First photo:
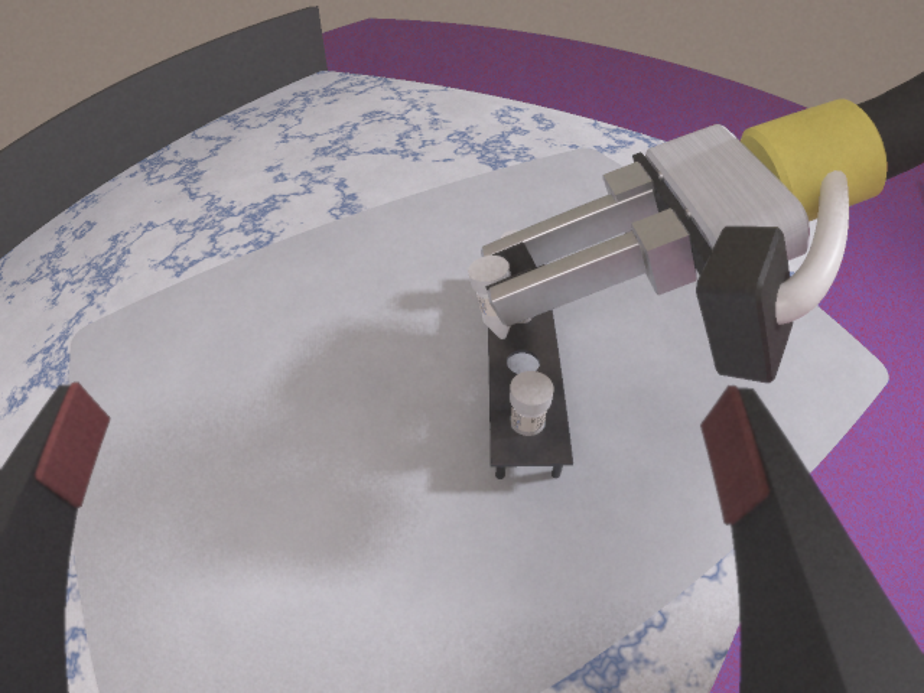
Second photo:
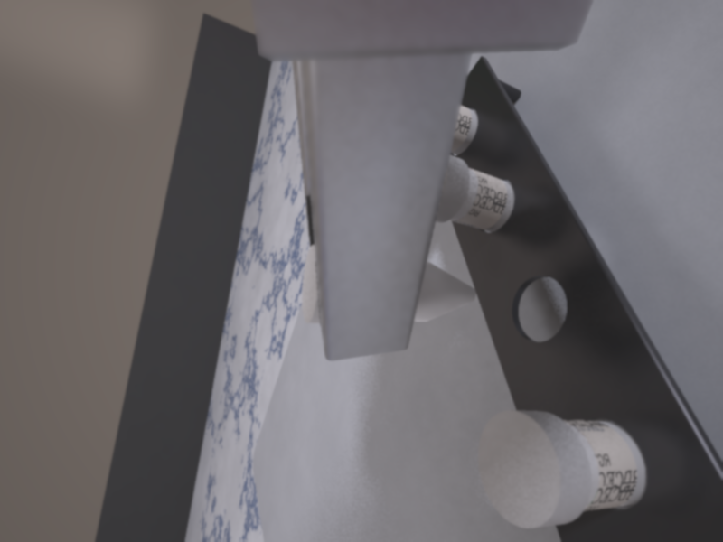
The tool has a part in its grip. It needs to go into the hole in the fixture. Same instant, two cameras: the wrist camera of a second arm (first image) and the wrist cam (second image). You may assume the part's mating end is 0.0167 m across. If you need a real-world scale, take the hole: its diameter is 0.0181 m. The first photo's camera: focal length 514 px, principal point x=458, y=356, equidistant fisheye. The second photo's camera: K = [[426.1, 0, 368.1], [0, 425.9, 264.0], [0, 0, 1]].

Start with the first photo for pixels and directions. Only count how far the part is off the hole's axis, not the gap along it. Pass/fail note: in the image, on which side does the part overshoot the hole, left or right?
Left
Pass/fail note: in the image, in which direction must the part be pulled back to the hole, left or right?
Right
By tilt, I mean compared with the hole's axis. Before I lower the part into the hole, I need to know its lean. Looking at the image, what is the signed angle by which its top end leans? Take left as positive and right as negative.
10°
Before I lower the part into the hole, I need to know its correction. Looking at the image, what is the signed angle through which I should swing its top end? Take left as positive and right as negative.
-10°
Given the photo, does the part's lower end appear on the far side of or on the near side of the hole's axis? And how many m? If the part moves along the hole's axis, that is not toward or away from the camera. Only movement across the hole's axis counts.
0.0086 m to the far side
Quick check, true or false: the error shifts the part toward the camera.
False
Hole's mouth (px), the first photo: x=523, y=362
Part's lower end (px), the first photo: x=502, y=336
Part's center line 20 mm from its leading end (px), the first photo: x=497, y=309
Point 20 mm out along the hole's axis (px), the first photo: x=525, y=336
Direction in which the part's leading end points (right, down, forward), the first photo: [0.20, 0.66, 0.73]
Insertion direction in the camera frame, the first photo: [0.03, 0.66, 0.75]
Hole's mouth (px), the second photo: x=537, y=308
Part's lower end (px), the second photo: x=471, y=294
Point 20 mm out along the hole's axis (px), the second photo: x=481, y=297
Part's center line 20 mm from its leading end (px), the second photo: x=409, y=290
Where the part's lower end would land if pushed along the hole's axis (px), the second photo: x=498, y=299
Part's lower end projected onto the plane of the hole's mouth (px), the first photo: x=502, y=349
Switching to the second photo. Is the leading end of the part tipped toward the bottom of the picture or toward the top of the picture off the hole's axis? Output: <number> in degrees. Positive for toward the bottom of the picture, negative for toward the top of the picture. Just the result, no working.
-6
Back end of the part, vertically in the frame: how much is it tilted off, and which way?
6°, down
